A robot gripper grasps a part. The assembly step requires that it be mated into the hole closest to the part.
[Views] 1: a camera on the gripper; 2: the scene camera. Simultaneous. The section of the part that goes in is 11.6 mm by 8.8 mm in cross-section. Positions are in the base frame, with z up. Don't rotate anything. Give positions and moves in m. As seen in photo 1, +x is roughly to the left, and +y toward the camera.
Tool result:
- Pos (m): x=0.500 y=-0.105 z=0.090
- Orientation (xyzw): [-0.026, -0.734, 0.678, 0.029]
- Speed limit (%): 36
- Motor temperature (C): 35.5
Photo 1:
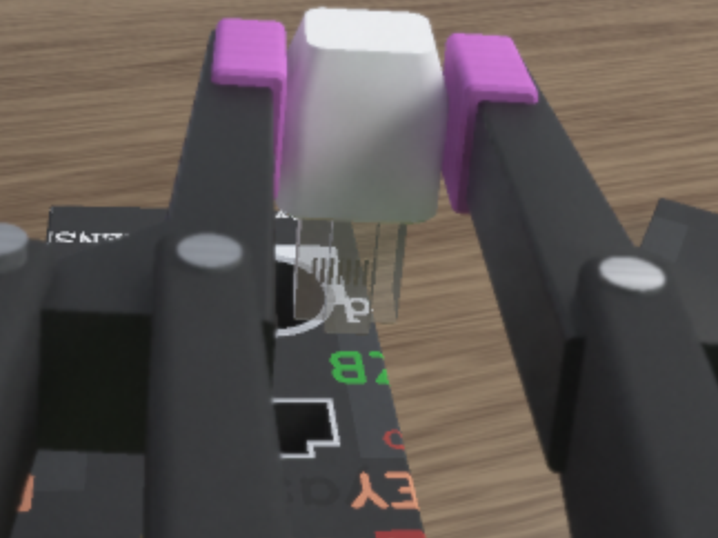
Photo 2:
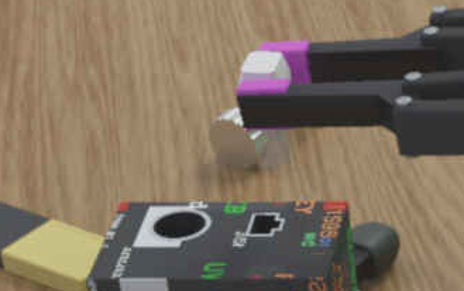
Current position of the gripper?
x=0.500 y=-0.105 z=0.090
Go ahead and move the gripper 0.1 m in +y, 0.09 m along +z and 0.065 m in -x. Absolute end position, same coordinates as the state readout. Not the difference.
x=0.435 y=-0.005 z=0.180
